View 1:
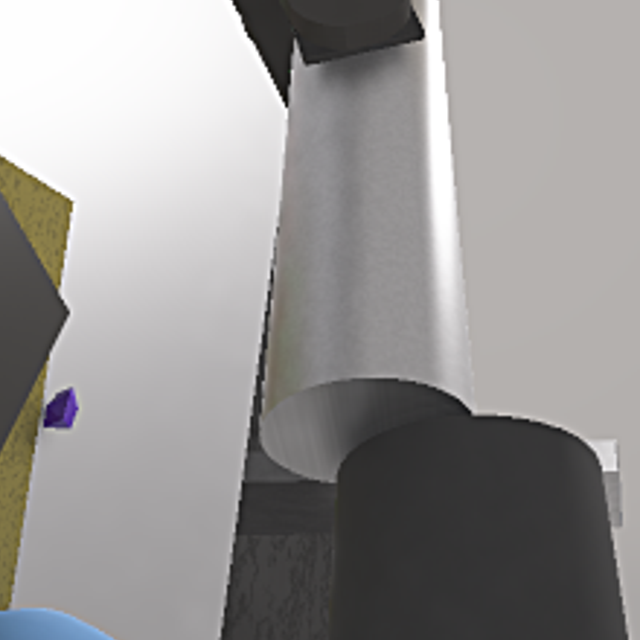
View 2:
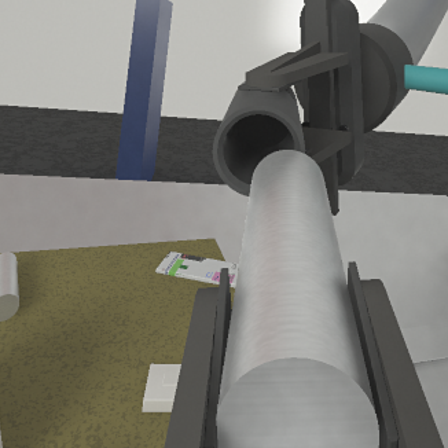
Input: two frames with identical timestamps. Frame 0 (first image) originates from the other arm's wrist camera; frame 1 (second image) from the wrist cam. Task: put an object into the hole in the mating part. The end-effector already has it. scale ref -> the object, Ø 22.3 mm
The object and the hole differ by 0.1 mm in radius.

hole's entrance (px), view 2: [258, 151]
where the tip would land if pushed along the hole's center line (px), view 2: [287, 183]
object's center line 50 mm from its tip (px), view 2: [291, 304]

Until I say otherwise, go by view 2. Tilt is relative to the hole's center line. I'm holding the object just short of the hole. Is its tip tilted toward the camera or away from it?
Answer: Toward the camera.

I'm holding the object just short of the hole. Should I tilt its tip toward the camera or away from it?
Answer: Away from the camera.

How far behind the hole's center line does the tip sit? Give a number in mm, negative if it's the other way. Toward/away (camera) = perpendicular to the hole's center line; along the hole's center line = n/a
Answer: 9.6

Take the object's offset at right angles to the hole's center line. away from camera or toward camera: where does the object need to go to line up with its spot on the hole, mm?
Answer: toward camera, 9.6 mm

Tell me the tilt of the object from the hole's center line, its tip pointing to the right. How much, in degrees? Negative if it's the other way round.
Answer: 0.2

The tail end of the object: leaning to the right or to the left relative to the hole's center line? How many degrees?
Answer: left, 0.2°
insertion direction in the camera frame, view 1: [0.02, 0.69, -0.72]
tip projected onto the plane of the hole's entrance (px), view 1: [368, 446]
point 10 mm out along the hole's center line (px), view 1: [465, 396]
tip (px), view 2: [287, 185]
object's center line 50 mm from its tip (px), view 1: [368, 106]
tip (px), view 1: [369, 435]
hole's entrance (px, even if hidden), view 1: [469, 480]

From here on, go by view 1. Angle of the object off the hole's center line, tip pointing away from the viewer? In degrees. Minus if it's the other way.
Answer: -0.4
